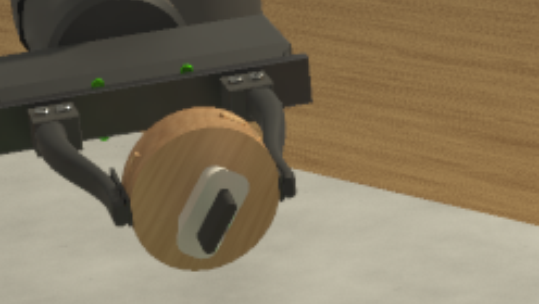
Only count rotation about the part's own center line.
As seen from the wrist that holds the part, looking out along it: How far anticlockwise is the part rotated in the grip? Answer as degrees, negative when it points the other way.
32
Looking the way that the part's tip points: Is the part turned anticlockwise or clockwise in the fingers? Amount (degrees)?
anticlockwise, 32°
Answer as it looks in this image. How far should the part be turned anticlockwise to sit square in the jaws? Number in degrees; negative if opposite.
32
